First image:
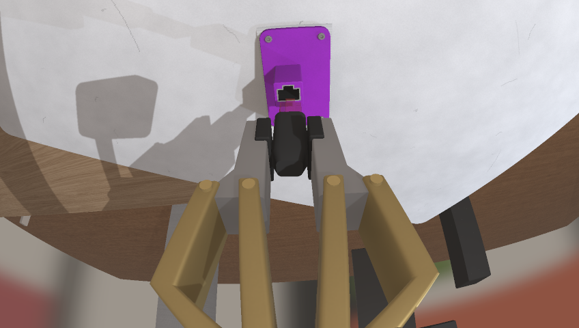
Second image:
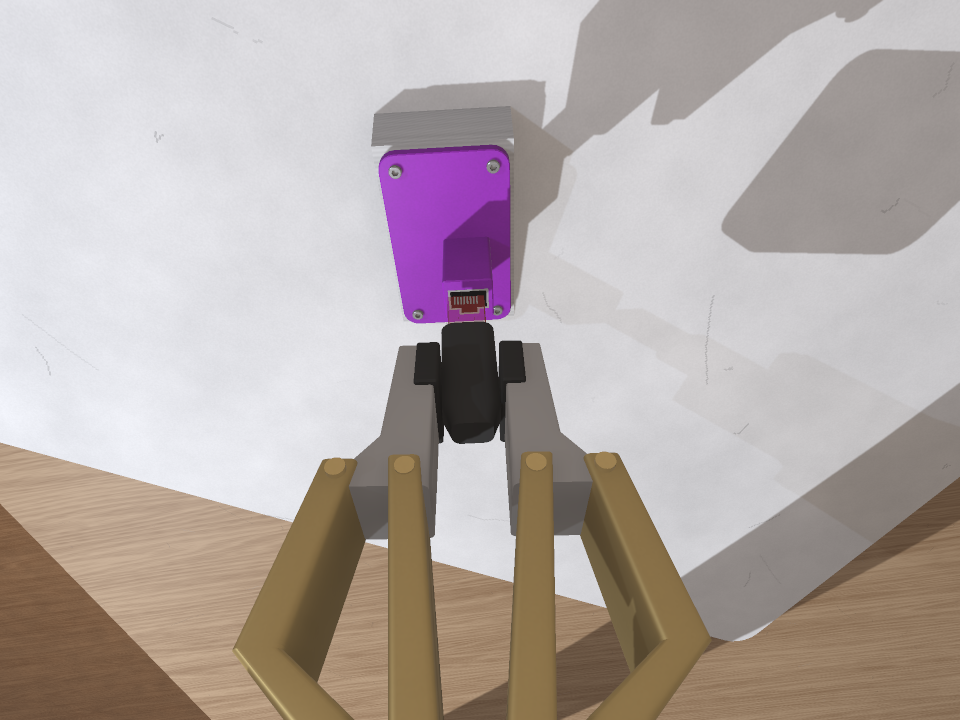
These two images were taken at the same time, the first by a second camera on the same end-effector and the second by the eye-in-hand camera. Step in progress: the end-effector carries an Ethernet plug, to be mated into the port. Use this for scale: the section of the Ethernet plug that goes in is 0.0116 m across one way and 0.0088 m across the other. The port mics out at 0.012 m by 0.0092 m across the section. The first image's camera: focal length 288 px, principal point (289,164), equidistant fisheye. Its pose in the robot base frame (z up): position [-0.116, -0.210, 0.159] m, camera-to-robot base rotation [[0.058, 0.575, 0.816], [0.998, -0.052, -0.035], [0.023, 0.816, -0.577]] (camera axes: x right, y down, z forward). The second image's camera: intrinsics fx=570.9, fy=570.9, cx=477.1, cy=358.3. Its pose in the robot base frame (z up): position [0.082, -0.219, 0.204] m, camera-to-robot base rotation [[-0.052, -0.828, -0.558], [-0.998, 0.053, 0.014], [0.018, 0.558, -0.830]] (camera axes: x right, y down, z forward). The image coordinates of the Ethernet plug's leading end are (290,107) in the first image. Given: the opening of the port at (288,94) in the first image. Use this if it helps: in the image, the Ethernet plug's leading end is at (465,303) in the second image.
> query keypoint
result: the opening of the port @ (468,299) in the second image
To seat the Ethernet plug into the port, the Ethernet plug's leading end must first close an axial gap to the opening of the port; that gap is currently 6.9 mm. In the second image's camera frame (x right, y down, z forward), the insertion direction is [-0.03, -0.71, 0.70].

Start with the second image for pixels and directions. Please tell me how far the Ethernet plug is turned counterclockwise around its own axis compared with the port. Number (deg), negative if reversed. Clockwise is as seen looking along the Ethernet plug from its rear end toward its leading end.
-2

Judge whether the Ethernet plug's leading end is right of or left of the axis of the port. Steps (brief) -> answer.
Leading end at (465,303), port at (468,299)
Gap along the axis ≈ 6.9 mm
Pushed straight in, it lands at (465,290)
Its miss has a component of 2.8 px left
Scale that way ≈ 3.01 px/mm
Offset = 2.8 / 3.01 = 0.9 mm
Answer: Left

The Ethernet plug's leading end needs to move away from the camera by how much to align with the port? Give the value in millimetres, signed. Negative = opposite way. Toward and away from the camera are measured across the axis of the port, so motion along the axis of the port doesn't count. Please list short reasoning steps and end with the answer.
The second image: leading end at (465,303), port at (468,299)
The first image: leading end at (290,107), port at (288,94)
Let g be the gap along the axis, d the offset away from the second image's camera, and s the offset to the right in the second image
s ≈ -0.9 mm
In the second image it looks 1.3 mm out along the axis: 0.64 g + 0.77 d = 1.3
In the first image it looks 6.9 mm out along the axis: 0.49 g - 0.87 d = 6.9
Solving: g = 6.9 mm, d = -4.0 mm
Answer: 4.0

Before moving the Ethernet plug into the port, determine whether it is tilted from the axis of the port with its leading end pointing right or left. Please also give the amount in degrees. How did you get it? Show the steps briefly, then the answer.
Leading end at (465,303)
50 mm back along its center line: (472,430)
If it were straight, that would be at (468,427)
The difference has a component of 4.3 px right
At about 3.83 px/mm, that's 4.3 / 3.83 = 1.1 mm
Its rear end leans asin(1.1 / 50) = 1° that way, so its leading end points left
Answer: 1° left

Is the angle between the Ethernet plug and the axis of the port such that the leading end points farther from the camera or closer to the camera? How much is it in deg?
2° closer

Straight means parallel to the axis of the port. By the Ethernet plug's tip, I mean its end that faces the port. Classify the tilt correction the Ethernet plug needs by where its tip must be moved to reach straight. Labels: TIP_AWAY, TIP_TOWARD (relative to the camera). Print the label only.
TIP_AWAY

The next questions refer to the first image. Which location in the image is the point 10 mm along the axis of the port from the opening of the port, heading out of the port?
(288,103)

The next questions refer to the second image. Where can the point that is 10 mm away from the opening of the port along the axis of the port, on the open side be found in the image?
(469,319)

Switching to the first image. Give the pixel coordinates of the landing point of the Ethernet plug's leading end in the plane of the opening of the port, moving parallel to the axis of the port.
(290,100)

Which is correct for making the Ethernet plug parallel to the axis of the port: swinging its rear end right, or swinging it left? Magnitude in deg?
1° right

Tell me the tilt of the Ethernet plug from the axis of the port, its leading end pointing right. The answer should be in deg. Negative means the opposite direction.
1
